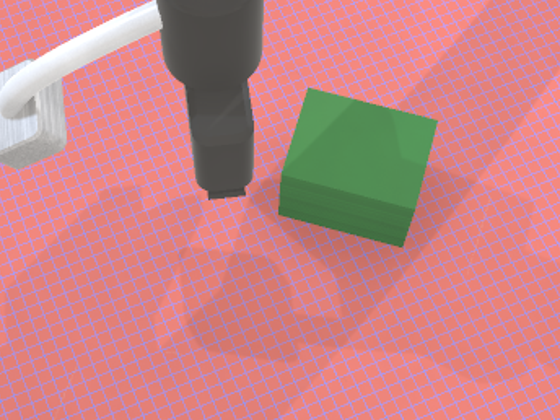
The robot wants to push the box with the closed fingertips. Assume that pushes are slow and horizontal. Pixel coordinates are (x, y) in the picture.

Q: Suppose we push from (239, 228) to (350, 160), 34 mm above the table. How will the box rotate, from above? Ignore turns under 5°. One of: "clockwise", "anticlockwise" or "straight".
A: clockwise
